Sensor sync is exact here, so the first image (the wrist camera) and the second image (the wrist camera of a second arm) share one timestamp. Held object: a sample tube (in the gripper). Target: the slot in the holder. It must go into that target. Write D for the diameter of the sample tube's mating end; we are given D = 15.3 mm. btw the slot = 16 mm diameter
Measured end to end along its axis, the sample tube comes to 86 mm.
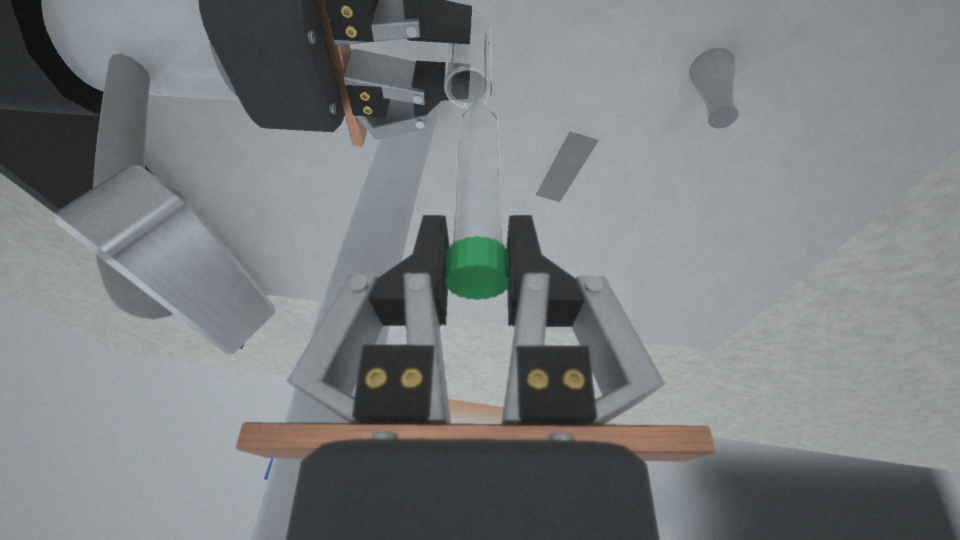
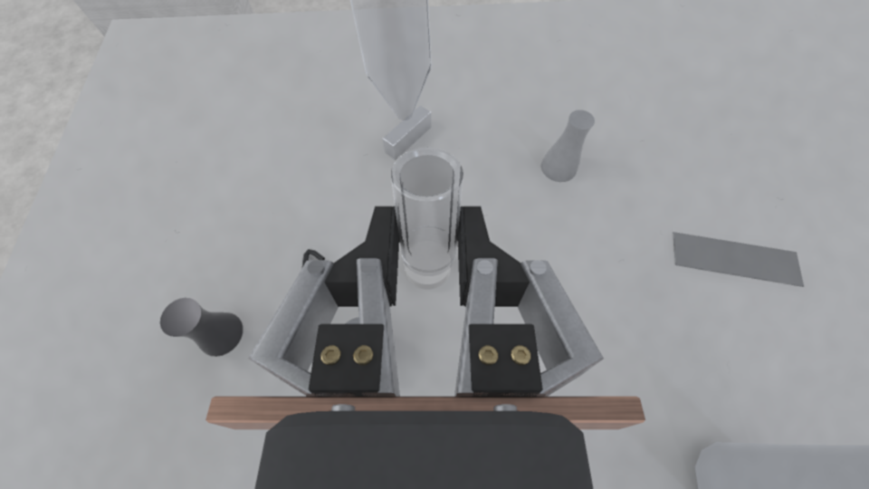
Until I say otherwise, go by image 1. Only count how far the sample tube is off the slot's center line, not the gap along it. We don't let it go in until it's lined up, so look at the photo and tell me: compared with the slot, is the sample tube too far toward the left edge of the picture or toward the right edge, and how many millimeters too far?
Toward the right edge, 4.7 mm
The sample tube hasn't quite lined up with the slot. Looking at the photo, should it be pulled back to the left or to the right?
It should be pulled back to the left.
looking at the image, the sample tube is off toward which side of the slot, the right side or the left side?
the right side
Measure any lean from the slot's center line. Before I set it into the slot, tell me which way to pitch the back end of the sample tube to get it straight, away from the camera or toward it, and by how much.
Away from the camera by 3°
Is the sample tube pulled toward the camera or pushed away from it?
pulled
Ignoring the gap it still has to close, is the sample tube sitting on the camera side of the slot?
Yes
